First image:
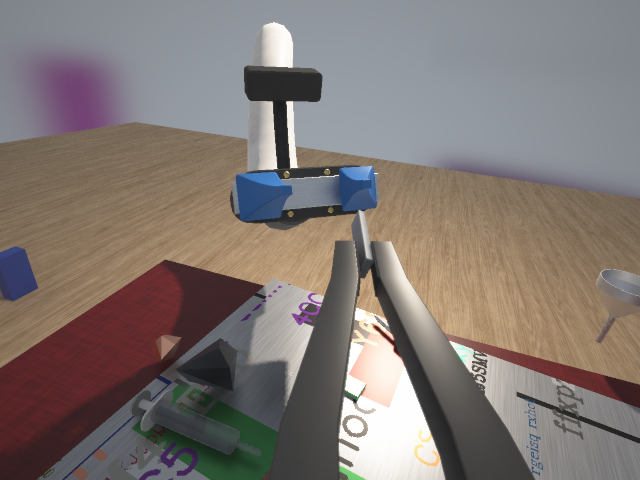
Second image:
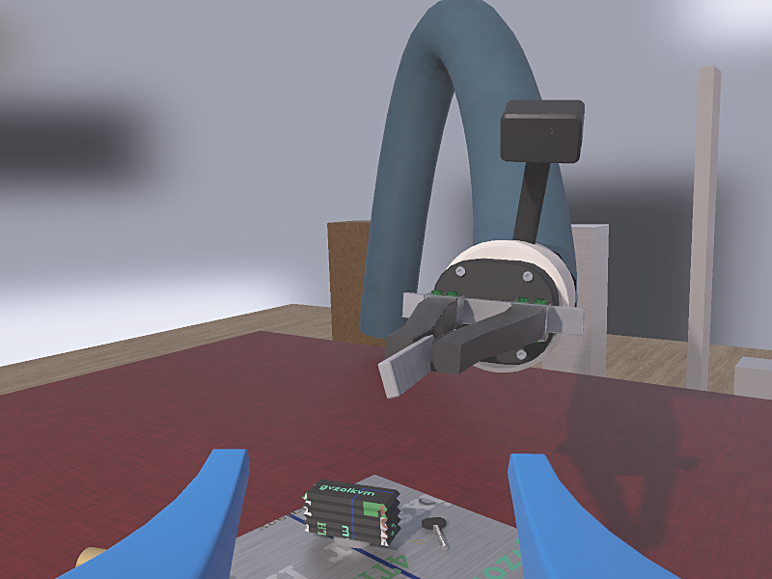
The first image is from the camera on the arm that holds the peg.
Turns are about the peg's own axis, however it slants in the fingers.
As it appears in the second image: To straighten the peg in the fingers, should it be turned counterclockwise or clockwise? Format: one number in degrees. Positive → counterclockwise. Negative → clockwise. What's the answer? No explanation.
-19
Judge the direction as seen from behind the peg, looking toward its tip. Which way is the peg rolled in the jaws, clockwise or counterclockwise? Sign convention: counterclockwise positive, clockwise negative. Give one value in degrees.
-19
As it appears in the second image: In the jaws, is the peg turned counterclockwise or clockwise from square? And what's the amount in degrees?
19° counterclockwise
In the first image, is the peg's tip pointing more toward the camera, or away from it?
away
